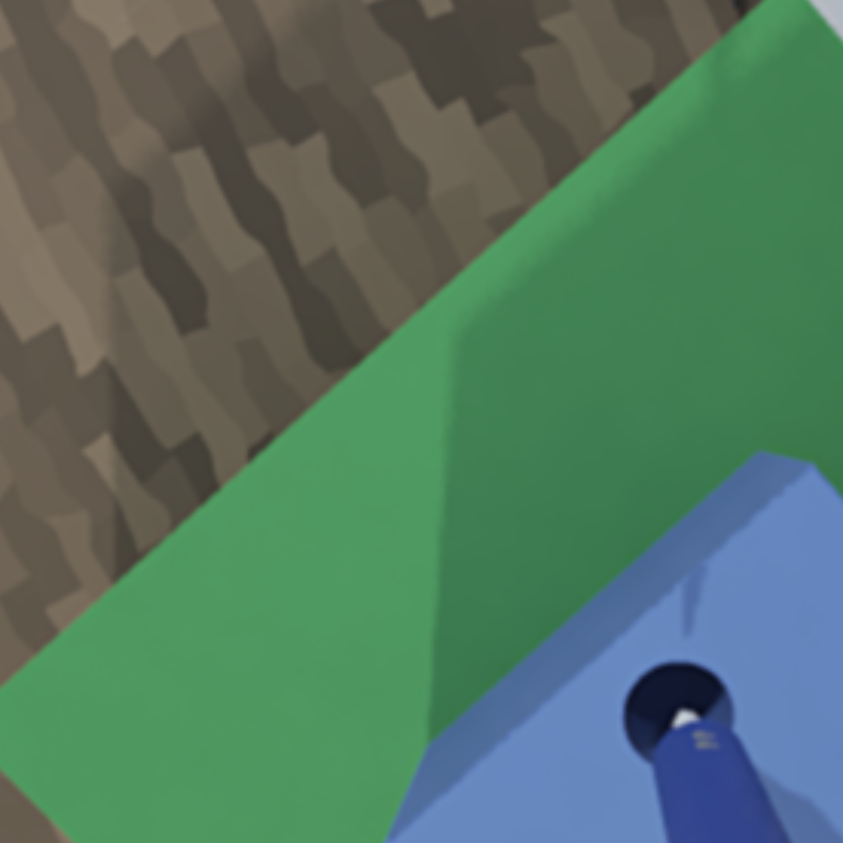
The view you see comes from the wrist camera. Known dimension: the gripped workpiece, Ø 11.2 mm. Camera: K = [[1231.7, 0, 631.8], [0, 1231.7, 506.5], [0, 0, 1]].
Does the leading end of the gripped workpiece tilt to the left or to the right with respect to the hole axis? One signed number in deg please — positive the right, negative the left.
0

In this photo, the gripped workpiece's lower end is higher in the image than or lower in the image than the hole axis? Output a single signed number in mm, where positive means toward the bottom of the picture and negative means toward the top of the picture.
-2

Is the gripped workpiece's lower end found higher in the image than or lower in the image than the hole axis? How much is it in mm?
Higher, 2 mm
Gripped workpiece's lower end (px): [683, 714]
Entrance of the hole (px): [678, 716]
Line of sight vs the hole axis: 15°
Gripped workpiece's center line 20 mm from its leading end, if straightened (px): [697, 756]
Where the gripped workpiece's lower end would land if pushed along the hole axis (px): [679, 703]
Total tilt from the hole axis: 0°
